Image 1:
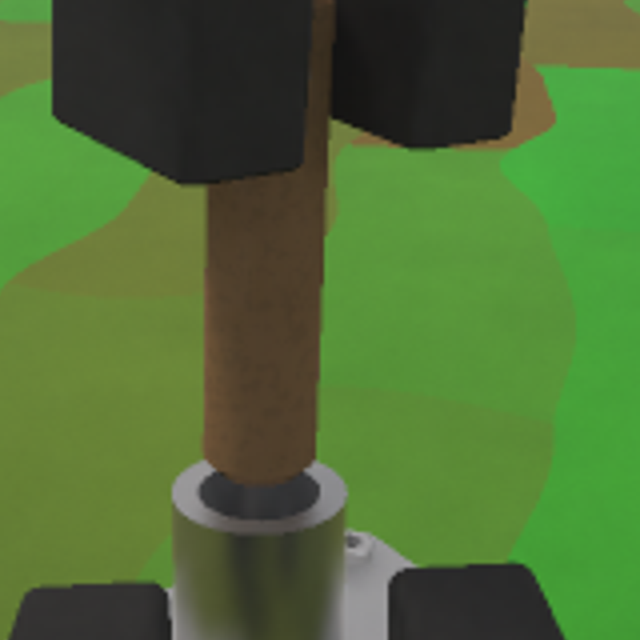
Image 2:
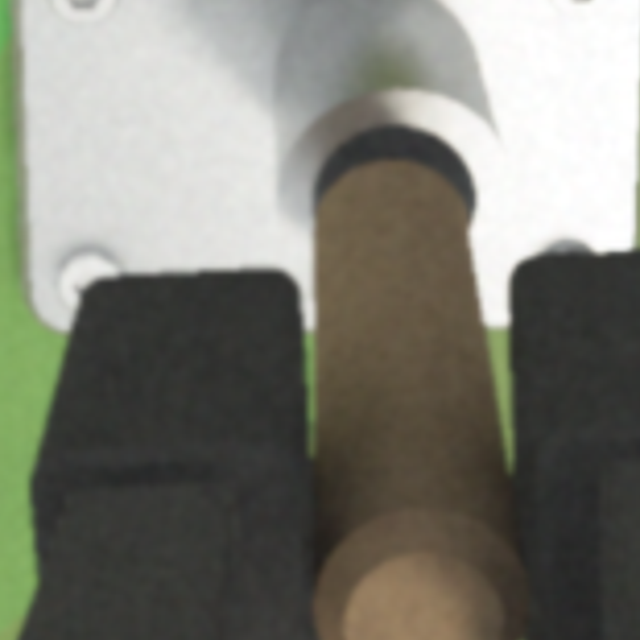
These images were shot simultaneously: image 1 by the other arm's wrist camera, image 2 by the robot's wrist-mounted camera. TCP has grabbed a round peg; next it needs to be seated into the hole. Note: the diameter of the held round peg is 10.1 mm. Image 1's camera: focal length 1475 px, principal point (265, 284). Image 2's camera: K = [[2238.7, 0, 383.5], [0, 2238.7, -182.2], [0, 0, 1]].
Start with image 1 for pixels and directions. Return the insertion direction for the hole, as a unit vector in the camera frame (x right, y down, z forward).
[0.00, 0.94, 0.34]
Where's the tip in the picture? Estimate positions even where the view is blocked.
(259, 467)
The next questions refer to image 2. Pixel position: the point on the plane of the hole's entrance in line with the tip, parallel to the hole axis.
(389, 211)
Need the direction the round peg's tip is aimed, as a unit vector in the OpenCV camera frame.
[-0.03, -0.25, 0.97]
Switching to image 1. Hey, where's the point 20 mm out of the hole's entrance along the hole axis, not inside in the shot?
(259, 279)
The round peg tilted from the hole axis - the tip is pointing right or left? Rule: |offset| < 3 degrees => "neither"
neither
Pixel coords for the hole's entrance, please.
(259, 490)
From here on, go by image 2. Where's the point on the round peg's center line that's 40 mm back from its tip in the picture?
(421, 585)
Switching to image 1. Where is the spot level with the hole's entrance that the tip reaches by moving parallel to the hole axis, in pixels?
(259, 486)
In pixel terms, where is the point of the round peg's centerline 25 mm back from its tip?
(266, 198)
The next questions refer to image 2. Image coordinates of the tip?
(390, 224)
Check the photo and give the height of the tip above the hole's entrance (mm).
1.9 mm
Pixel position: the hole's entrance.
(395, 201)
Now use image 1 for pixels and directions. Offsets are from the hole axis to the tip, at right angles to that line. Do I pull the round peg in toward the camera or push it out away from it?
Pull it in toward the camera, 0.8 mm.
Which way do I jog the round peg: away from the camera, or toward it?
toward
